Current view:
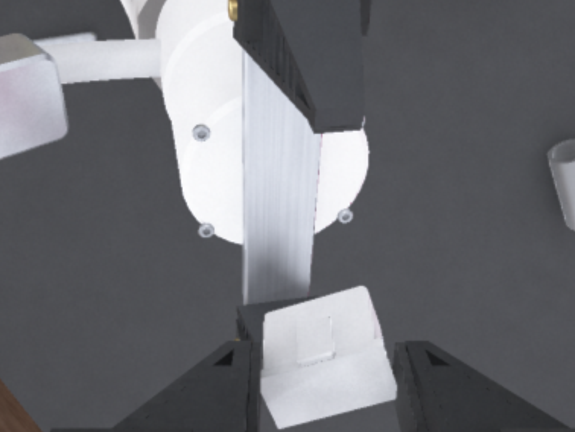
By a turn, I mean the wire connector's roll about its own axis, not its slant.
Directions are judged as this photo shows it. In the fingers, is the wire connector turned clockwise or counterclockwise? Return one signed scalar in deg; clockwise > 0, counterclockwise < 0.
-19
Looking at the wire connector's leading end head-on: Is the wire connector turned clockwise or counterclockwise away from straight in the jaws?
Clockwise
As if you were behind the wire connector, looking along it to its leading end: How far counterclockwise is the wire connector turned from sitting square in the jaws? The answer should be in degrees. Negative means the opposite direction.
19
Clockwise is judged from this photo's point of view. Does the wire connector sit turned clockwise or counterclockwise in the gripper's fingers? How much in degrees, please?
Counterclockwise, 19°
